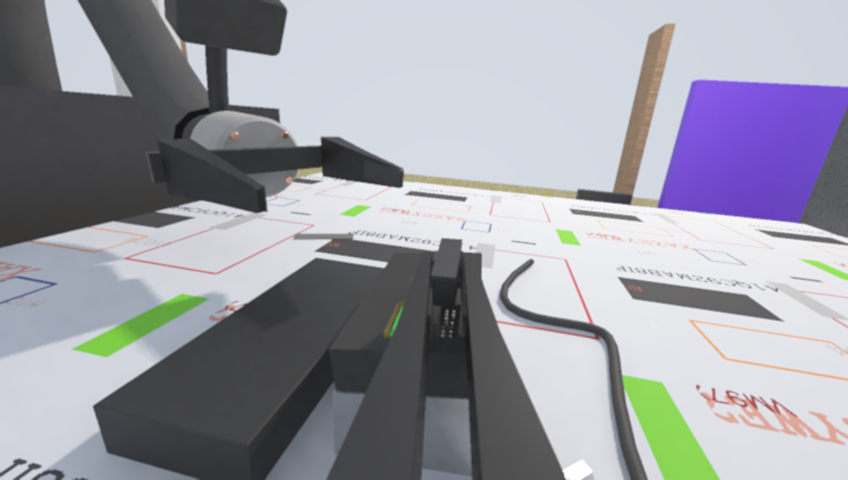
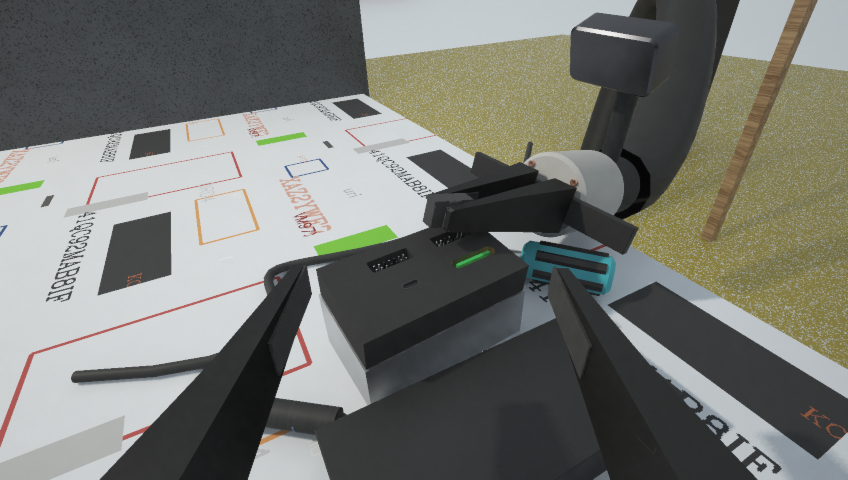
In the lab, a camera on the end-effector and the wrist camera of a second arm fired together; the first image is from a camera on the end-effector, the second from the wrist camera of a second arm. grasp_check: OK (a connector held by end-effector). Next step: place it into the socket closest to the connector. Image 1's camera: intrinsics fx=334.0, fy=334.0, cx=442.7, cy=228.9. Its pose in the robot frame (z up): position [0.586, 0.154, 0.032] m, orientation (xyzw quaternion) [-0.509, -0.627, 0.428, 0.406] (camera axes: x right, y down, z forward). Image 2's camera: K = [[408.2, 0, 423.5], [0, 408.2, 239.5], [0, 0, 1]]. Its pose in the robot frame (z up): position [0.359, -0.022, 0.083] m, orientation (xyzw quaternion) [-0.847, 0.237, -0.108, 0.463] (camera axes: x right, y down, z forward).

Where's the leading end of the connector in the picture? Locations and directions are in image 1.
(447, 286)
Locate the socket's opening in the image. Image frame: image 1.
(448, 319)
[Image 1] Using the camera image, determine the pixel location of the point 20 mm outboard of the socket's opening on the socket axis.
(446, 274)
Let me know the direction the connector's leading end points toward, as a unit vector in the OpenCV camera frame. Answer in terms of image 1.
[0.00, 0.85, 0.52]
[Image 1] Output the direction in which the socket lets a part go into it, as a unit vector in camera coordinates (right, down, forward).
[0.04, 0.96, 0.29]
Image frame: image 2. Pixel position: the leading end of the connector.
(444, 223)
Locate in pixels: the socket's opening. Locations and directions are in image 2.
(451, 236)
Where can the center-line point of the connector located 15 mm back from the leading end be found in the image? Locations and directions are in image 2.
(450, 198)
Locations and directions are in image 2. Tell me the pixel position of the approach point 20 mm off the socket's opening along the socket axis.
(453, 207)
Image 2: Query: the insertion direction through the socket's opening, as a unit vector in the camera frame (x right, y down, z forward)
[-0.03, 0.78, 0.63]
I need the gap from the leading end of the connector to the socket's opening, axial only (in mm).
12 mm
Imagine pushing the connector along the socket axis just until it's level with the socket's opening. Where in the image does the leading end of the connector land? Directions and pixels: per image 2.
(442, 239)
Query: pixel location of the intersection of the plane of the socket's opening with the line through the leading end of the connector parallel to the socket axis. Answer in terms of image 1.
(448, 311)
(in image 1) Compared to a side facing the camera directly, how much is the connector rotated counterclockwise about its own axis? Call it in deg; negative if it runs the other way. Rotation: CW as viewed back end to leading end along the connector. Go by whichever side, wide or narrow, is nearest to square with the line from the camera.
-7
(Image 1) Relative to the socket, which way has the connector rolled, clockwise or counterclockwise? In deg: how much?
Clockwise, 2°
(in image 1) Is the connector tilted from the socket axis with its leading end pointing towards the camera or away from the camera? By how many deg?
Away, 14°
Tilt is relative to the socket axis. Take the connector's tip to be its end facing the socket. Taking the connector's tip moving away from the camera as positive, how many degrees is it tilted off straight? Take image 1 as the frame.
14°
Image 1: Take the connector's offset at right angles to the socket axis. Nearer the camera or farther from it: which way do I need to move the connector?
Nearer the camera.
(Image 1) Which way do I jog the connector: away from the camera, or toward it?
toward
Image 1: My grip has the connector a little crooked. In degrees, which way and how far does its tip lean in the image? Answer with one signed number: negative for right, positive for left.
2°
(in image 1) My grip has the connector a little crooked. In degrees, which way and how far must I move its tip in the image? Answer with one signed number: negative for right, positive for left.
-2°
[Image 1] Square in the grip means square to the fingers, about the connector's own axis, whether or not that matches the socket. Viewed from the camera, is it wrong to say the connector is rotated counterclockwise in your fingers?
Yes
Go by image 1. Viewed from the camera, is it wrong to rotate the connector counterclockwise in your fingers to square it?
No
